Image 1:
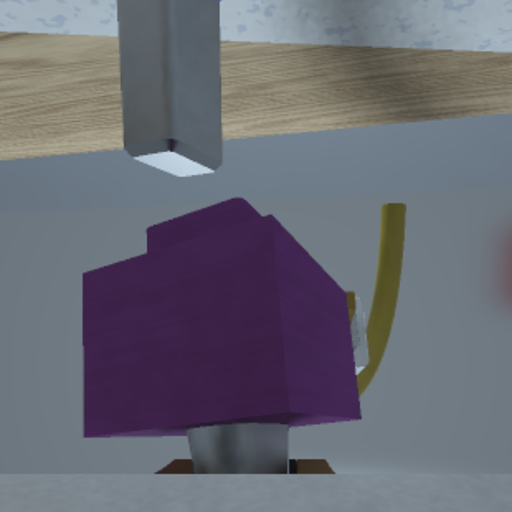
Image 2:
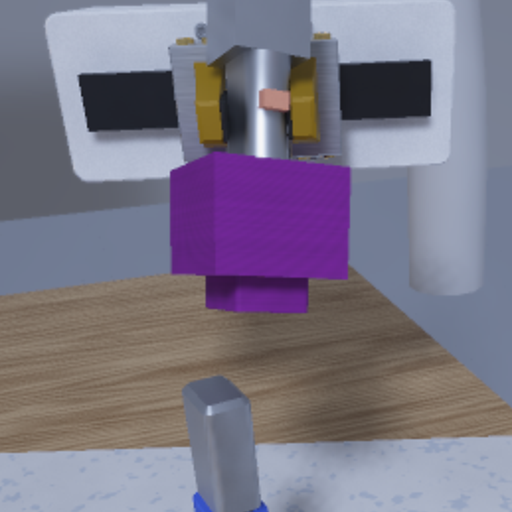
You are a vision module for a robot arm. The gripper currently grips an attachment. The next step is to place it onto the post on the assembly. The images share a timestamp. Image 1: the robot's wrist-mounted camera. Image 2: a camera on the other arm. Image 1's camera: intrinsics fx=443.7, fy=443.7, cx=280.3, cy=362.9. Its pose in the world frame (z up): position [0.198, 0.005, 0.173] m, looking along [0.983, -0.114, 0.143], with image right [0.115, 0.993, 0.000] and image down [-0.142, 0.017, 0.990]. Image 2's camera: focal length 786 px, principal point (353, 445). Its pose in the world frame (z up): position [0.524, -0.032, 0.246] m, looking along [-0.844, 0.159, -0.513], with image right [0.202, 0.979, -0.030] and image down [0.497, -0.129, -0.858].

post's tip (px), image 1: (176, 165)
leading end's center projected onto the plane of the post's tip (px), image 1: (226, 147)
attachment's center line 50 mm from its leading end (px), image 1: (244, 472)
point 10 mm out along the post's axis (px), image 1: (177, 208)
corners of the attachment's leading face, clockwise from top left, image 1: (142, 227), (241, 194), (299, 252), (219, 274)
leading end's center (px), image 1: (228, 241)
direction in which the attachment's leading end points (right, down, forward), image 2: [-0.03, 0.98, 0.20]
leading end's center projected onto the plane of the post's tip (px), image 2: (261, 369)
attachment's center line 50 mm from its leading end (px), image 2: (256, 136)

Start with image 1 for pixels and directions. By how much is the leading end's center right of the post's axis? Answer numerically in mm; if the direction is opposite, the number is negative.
+11.5

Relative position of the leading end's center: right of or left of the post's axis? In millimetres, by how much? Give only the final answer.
right, 11.5 mm
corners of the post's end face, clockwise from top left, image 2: (186, 383), (221, 374), (243, 396), (207, 406)

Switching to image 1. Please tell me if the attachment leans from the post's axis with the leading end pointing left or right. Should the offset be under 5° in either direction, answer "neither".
neither

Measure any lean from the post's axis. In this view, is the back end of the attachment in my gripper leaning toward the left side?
No
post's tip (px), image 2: (214, 389)
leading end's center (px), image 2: (255, 310)
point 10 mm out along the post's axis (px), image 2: (210, 359)

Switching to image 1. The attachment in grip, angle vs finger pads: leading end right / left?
left

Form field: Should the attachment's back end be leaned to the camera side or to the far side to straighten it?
The back end should be leaned 20° to the far side.

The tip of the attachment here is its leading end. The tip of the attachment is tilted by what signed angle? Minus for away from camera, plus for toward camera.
-20°

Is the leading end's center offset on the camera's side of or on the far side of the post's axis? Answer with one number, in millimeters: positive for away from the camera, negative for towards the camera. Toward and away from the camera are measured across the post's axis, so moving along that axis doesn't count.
-14.7

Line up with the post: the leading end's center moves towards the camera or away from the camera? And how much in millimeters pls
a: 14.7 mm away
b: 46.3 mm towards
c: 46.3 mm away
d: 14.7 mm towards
a

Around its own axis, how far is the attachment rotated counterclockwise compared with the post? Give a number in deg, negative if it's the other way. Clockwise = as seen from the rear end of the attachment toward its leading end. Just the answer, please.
-2

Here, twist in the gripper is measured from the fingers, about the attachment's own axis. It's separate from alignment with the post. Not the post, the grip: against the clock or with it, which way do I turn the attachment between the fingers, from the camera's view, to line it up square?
with

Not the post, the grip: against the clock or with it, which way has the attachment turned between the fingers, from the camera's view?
against
